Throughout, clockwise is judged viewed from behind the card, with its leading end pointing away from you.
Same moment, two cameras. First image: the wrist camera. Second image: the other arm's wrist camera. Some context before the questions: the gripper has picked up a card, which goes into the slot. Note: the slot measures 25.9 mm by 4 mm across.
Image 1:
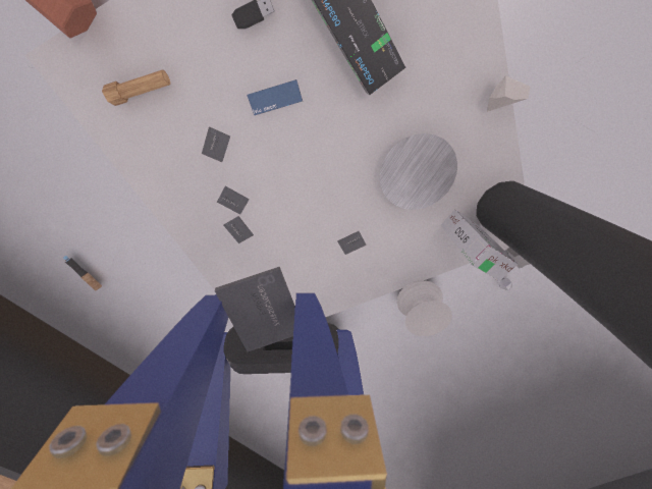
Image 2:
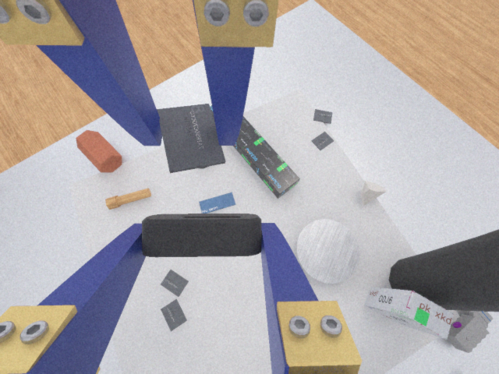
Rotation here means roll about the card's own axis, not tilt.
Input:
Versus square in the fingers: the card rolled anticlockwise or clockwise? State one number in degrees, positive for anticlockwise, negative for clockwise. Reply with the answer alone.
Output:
9.1
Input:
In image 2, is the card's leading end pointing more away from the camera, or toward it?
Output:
Toward
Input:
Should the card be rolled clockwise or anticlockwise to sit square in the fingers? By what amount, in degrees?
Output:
Clockwise, 9.1°
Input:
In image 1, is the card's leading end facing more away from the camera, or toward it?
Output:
Away
